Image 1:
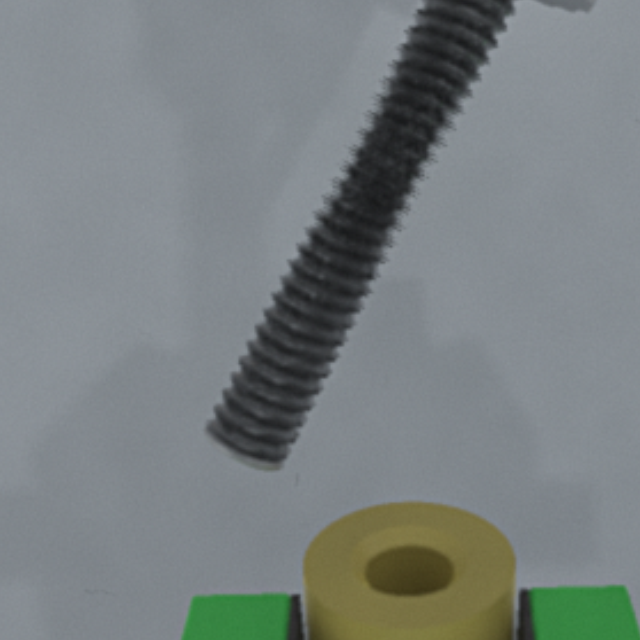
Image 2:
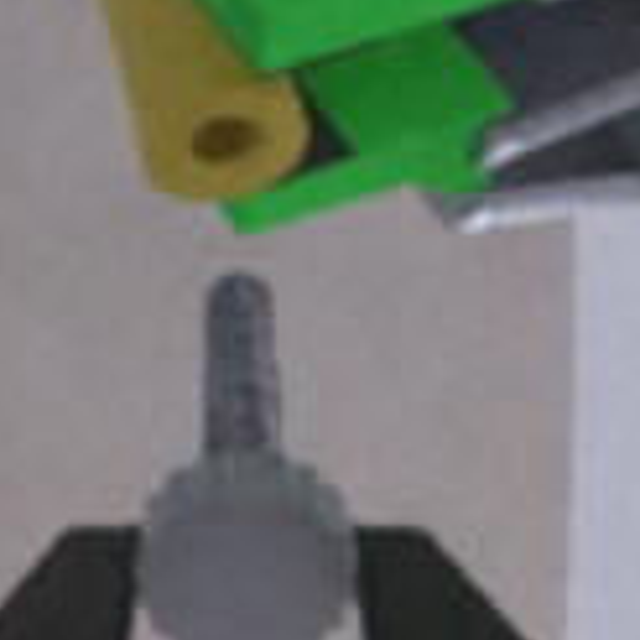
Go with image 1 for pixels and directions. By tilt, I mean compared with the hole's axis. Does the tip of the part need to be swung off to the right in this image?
Yes.
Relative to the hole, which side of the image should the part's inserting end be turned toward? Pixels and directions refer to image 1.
Right
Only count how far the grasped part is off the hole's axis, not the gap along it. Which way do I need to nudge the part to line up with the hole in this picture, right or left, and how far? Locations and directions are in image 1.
Right, 14.3 mm
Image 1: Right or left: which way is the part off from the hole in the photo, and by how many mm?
Left, 14.3 mm
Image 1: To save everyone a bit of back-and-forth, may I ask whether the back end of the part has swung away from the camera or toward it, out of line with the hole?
Away
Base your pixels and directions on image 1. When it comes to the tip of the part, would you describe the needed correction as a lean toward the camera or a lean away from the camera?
Away
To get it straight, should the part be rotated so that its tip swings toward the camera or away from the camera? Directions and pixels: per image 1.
Away from the camera
